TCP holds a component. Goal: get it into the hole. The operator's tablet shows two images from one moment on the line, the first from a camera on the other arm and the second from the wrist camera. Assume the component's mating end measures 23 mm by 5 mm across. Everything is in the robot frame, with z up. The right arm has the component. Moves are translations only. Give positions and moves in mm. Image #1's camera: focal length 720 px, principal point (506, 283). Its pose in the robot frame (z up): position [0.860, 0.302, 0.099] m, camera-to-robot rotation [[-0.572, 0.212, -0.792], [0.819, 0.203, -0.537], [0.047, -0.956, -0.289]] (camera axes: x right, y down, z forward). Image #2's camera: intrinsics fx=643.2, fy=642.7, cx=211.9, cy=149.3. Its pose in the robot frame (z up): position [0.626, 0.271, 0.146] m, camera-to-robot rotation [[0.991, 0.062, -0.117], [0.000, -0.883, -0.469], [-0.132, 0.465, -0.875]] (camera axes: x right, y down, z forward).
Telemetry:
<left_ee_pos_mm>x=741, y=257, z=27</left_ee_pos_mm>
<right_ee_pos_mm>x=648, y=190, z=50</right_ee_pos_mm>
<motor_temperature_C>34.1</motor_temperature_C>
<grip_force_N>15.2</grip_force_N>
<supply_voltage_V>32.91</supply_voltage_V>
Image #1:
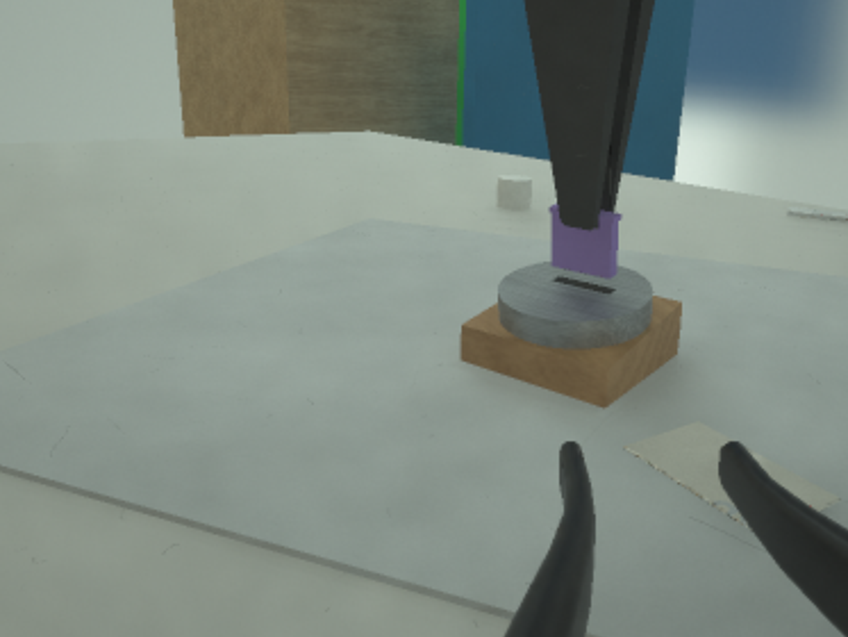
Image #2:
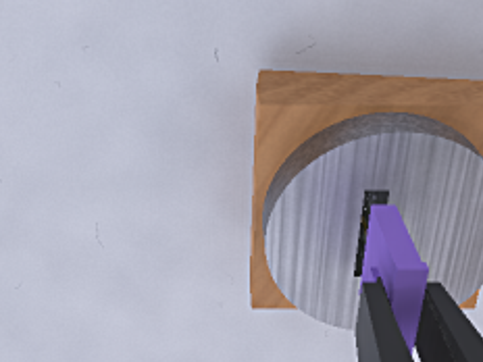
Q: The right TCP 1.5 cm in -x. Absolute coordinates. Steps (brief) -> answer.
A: Now at x=648, y=190, z=50
Move by x=-15, y=0, z=0
x: 648 - 15 = 633
y: 190 + 0 = 190
z: 50 + 0 = 50
=> x=633, y=190, z=50
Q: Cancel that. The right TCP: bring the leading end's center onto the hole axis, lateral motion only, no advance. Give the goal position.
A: x=648, y=190, z=50
